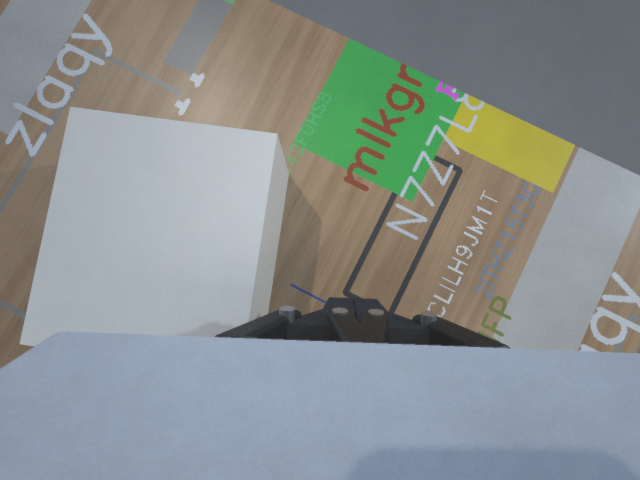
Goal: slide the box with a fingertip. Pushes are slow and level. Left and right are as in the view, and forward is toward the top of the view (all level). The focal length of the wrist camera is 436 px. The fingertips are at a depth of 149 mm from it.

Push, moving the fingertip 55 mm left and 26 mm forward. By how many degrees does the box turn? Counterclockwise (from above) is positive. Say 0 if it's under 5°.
0

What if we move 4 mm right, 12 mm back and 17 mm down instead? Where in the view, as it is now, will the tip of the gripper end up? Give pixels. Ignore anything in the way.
(360, 359)

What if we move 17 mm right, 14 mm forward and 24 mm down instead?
(390, 288)

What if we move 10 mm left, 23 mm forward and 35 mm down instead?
(322, 268)

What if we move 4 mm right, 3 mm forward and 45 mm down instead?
(354, 314)

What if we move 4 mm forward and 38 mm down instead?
(346, 312)
